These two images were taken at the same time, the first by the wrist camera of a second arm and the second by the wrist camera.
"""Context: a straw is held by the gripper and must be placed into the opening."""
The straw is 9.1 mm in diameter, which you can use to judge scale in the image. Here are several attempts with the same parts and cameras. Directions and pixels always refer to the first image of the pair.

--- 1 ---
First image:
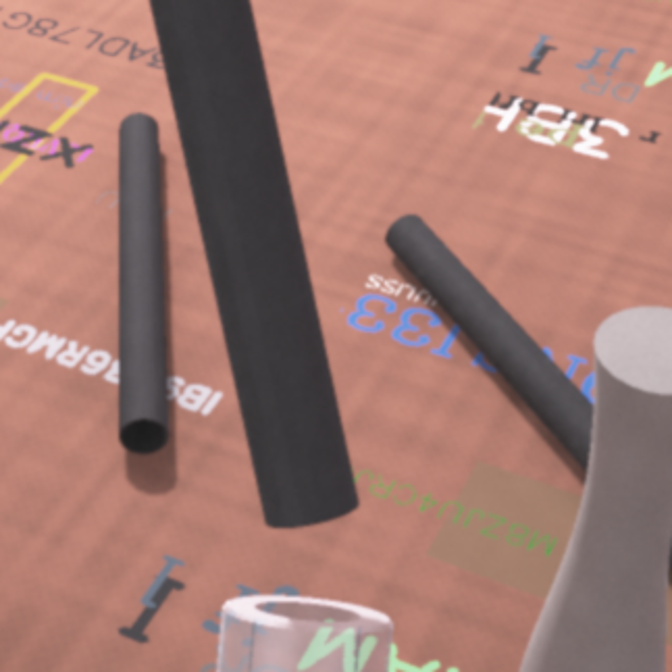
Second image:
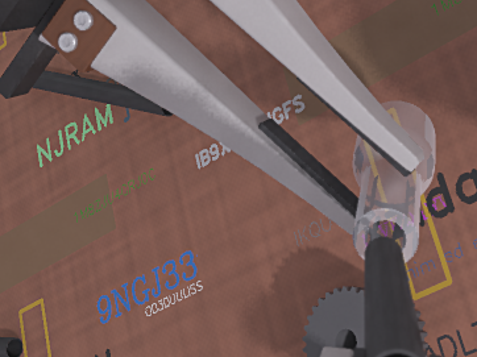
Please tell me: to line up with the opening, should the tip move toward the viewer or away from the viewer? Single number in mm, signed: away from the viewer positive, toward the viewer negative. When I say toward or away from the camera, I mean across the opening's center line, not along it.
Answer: 0
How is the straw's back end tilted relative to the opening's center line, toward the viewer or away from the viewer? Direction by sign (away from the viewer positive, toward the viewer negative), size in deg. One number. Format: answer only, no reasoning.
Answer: -8
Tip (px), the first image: [312, 513]
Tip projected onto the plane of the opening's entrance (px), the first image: [303, 611]

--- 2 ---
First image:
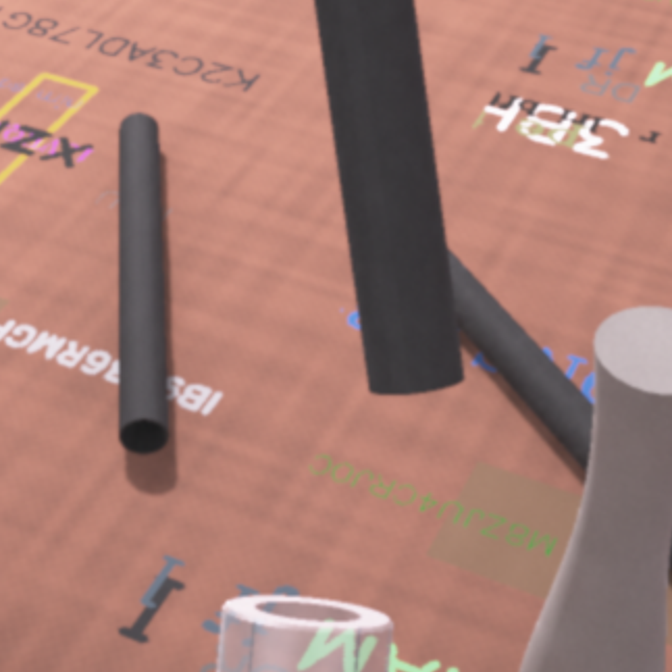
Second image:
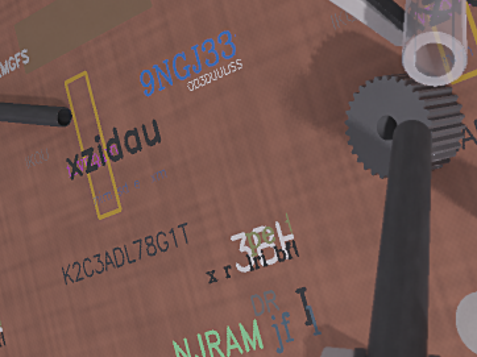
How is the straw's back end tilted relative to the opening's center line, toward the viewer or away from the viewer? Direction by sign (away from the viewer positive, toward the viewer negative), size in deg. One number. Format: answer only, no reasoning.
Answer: -10
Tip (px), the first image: [416, 384]
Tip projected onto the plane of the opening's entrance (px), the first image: [396, 619]

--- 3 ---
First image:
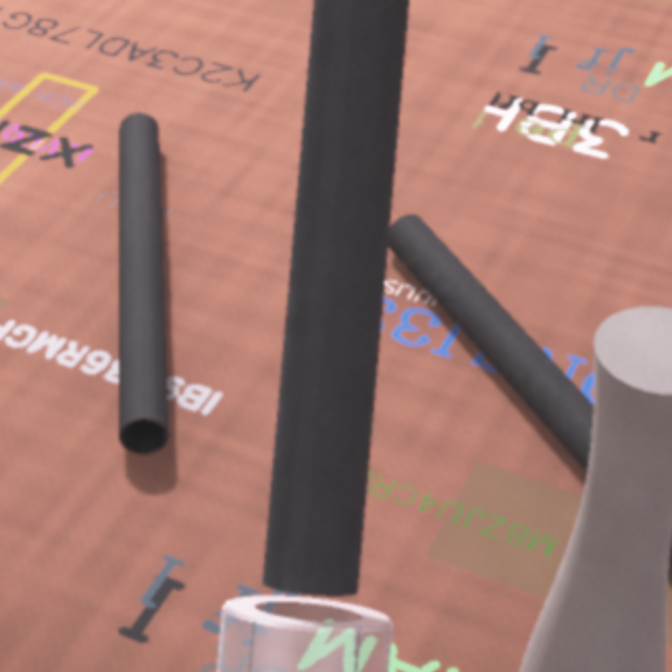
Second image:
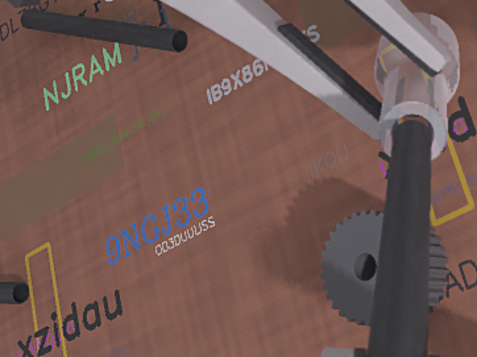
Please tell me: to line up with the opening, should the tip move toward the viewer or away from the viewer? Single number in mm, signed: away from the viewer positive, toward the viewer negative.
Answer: 0
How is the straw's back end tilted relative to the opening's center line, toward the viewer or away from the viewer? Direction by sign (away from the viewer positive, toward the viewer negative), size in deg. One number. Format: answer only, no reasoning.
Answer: 0
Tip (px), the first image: [309, 587]
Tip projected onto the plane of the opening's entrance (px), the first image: [307, 611]

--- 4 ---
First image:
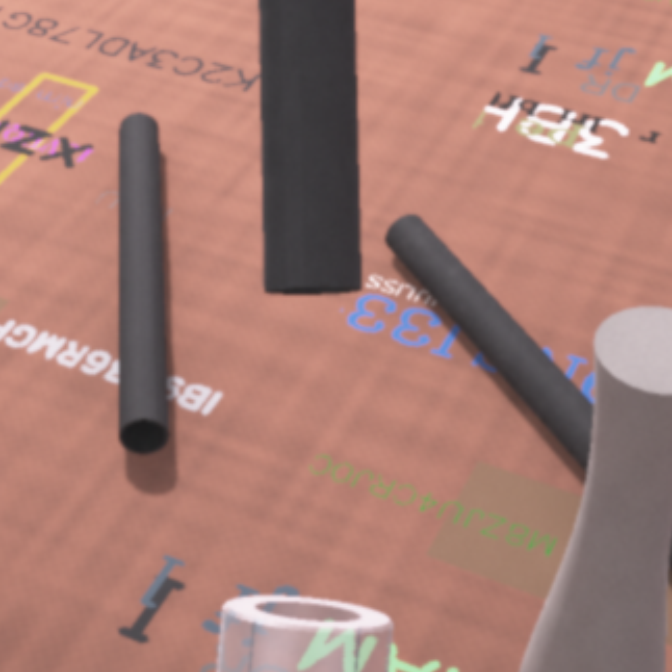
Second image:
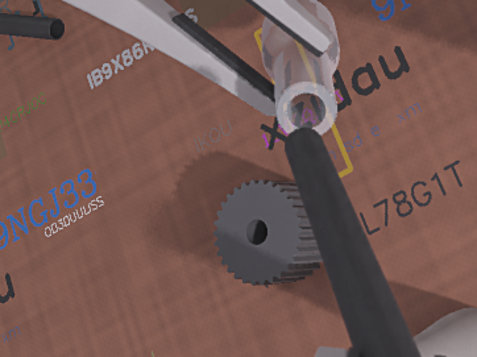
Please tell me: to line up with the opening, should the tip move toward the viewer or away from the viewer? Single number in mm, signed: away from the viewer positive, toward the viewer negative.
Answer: +4
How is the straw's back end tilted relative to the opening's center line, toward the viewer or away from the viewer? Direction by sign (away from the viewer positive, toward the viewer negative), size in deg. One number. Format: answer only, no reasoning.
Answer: +3
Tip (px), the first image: [312, 291]
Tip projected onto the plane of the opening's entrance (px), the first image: [284, 615]

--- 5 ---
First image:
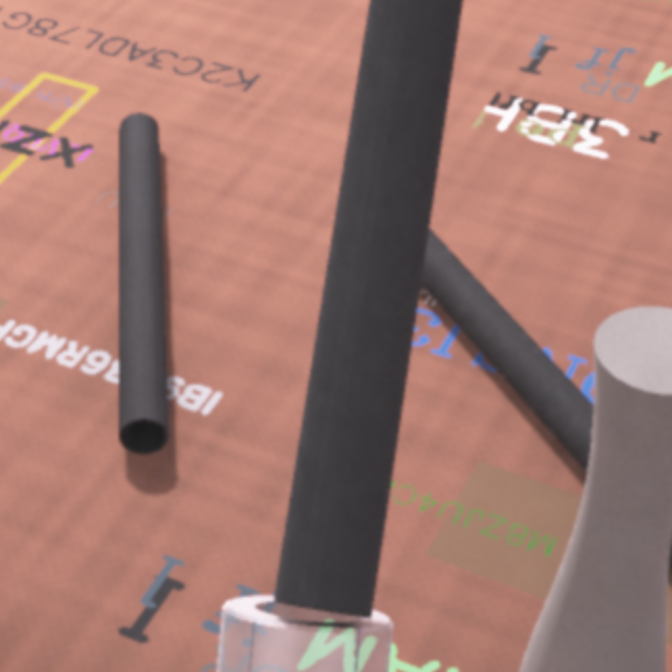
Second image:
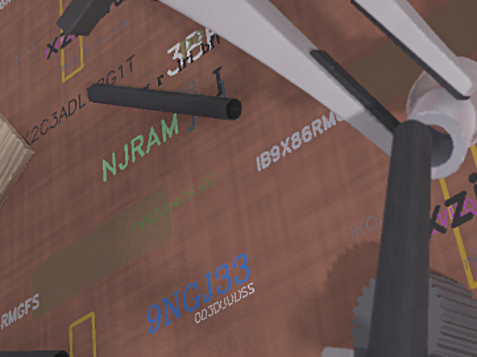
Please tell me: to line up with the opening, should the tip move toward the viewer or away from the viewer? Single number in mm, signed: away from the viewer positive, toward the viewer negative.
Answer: +5
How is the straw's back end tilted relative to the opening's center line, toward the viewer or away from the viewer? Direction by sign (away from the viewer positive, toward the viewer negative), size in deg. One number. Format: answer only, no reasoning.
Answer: +10
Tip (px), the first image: [322, 610]
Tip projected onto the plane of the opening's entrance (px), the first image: [321, 621]
